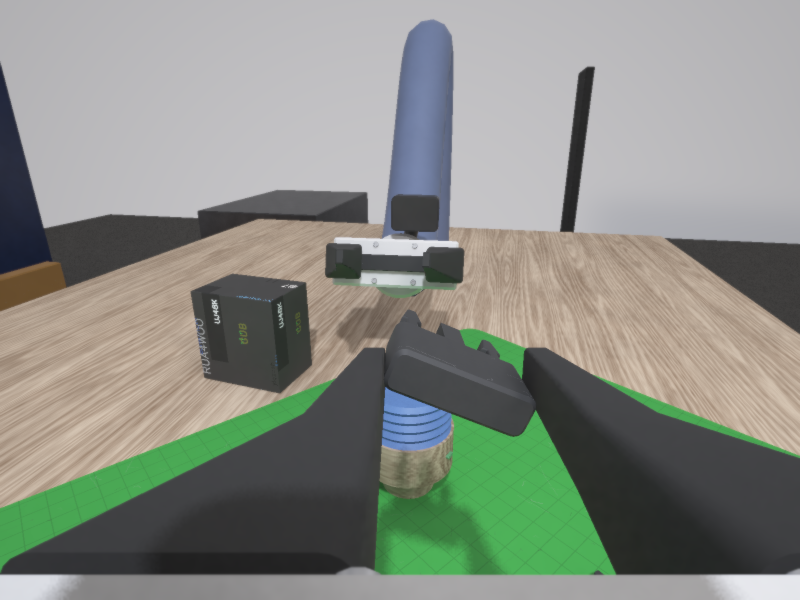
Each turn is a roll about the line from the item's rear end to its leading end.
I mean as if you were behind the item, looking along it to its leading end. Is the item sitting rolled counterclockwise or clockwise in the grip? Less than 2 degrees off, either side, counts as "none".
Clockwise
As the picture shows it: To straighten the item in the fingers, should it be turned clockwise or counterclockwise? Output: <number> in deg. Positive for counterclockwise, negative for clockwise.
23
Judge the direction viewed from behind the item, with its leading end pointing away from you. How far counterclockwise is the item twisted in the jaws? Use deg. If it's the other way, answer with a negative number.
-23
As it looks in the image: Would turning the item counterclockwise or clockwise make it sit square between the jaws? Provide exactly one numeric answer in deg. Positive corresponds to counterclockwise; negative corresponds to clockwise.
23
